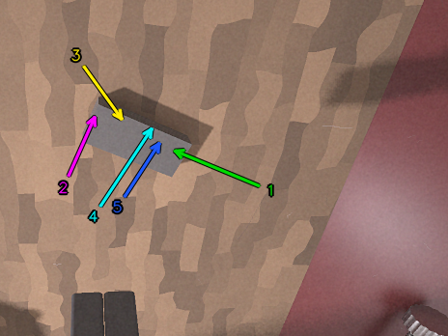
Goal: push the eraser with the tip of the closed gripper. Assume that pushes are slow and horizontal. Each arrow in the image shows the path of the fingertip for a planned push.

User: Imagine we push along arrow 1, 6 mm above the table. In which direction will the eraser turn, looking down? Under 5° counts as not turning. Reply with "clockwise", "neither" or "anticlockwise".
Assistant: neither
